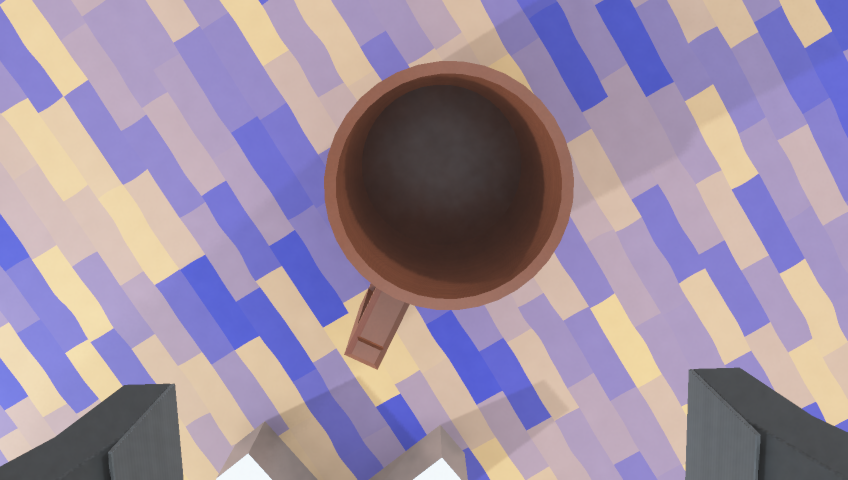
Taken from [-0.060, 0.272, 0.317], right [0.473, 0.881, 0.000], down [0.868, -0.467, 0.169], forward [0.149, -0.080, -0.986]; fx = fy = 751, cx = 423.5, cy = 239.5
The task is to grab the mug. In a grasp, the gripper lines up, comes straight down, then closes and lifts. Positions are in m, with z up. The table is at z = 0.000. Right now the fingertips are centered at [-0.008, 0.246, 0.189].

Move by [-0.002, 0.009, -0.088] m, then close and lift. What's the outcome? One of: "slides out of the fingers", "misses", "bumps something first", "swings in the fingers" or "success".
misses

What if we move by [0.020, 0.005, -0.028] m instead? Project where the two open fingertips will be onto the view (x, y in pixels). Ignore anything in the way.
[285, 451] and [699, 439]

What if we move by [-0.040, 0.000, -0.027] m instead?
[122, 228] and [561, 216]

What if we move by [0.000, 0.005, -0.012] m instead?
[220, 405] and [688, 392]
